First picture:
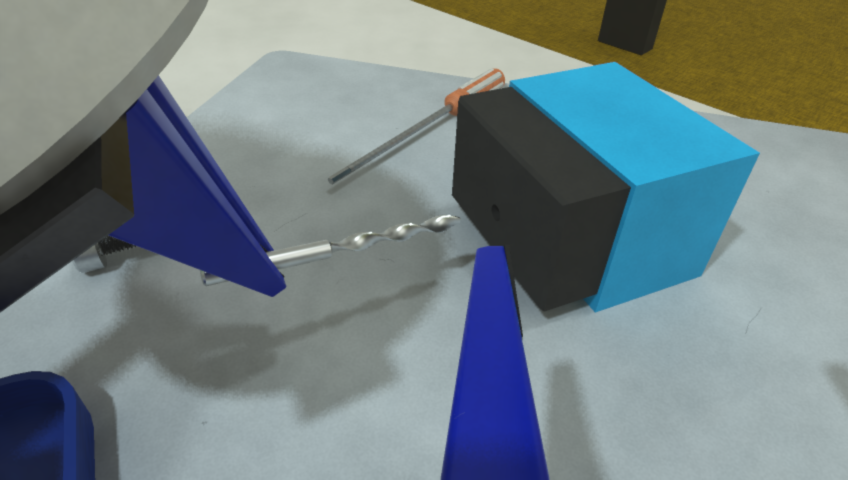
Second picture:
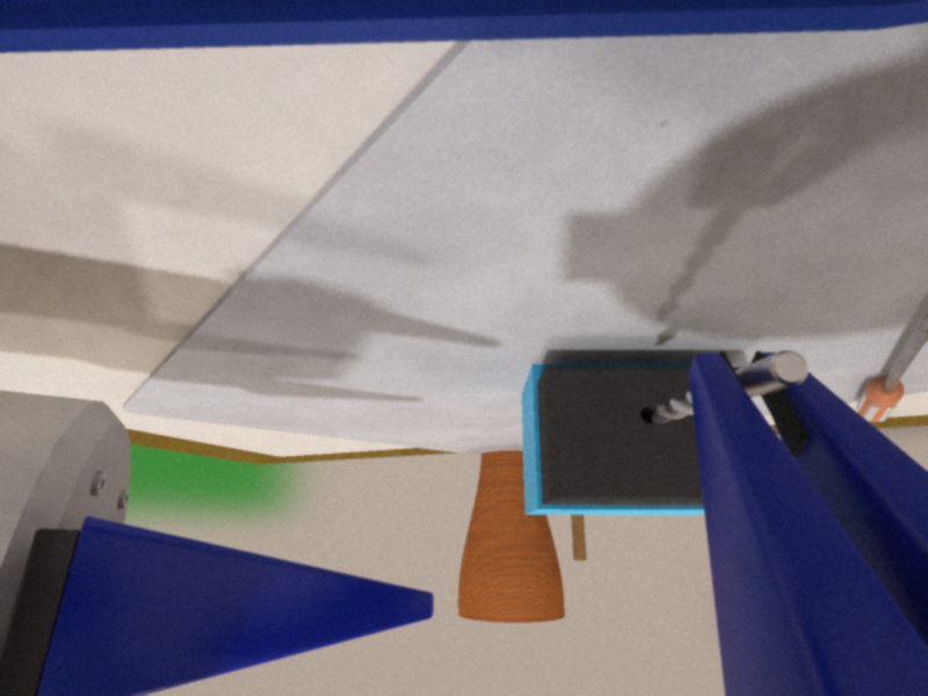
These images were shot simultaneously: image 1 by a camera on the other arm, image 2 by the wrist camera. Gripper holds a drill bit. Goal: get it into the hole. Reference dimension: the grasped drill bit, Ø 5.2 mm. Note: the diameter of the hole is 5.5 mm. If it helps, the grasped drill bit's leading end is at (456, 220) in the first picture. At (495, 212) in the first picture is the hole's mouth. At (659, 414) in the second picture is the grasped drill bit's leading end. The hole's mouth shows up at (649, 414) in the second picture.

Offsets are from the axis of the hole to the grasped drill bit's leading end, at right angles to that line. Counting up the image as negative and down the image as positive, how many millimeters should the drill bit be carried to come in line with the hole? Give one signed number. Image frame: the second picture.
-3.2 mm
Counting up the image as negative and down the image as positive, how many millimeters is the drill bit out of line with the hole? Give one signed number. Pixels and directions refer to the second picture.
+3.2 mm
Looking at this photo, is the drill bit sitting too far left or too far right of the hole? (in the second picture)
It's sitting too far left.
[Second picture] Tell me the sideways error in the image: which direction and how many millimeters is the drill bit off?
Left, 2.5 mm
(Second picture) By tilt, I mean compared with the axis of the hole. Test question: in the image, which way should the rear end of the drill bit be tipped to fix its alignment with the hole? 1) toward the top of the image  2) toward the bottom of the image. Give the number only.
1
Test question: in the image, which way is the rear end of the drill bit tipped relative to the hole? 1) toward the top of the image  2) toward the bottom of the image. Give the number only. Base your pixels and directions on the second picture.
2
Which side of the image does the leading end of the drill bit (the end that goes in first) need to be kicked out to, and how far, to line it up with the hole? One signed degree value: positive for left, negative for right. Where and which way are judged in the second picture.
4.9°
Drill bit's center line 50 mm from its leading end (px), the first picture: (296, 255)
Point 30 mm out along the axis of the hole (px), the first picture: (408, 235)
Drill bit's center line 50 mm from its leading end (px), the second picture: (727, 390)
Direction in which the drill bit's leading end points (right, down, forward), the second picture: [0.10, 0.21, 0.97]
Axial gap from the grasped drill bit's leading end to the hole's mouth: 15.3 mm
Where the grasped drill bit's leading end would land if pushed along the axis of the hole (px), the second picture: (642, 425)
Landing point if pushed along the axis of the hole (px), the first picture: (500, 209)
